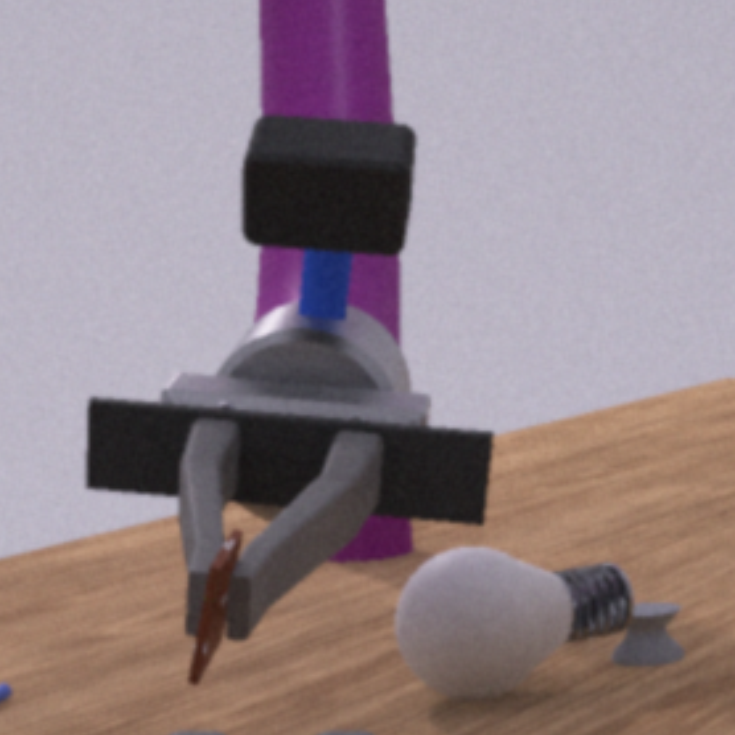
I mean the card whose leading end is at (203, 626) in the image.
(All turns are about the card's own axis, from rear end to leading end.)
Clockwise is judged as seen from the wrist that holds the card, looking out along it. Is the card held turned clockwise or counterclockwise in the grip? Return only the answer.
Counterclockwise
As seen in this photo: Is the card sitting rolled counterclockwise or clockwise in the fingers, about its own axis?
Clockwise
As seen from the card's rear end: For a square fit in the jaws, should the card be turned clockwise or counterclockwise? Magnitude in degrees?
7.2° clockwise
